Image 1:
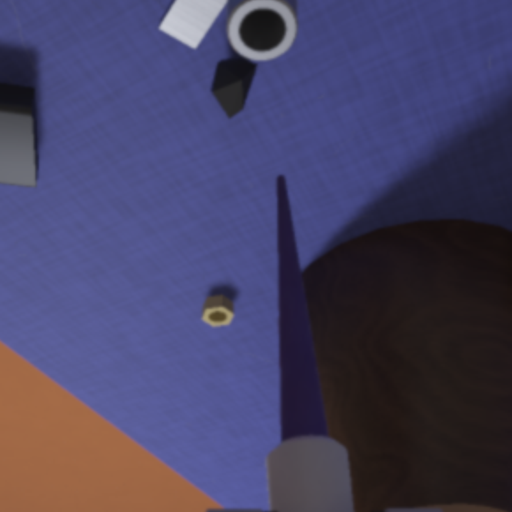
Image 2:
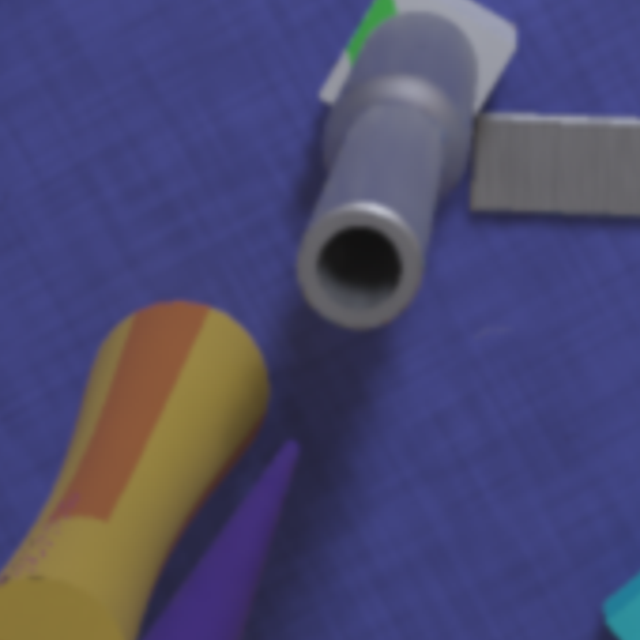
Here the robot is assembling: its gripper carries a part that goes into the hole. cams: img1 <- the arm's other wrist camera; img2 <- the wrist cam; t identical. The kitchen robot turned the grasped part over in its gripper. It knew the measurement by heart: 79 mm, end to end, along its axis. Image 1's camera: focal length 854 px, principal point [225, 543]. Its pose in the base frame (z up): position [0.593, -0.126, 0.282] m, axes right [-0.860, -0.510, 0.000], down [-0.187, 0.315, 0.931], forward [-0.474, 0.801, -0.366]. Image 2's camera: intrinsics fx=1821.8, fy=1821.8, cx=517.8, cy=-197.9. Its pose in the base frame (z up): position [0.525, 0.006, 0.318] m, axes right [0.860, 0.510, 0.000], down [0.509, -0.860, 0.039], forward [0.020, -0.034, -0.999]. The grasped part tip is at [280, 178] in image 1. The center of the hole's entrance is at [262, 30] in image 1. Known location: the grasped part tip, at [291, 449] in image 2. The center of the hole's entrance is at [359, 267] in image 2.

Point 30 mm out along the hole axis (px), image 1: [265, 171]
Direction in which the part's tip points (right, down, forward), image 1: [-0.05, -0.94, 0.33]
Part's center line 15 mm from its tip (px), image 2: [250, 531]
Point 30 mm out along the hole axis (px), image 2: [324, 385]
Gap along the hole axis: 3.44 cm
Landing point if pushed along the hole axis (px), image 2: [337, 302]
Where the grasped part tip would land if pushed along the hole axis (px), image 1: [275, 12]
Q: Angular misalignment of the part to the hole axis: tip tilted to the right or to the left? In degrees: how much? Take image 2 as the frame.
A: 4° right
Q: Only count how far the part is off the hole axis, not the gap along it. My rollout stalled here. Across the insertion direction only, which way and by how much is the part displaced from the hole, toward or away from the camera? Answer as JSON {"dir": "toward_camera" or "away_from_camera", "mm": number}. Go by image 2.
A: {"dir": "away_from_camera", "mm": 3.6}
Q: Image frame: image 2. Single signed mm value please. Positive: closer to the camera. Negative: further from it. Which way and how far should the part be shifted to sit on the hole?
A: 3.6
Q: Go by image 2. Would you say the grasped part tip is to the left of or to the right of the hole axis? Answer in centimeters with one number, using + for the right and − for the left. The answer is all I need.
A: -0.10
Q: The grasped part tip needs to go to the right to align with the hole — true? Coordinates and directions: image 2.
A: Yes
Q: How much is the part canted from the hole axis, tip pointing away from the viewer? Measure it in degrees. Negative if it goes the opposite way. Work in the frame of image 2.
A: 1
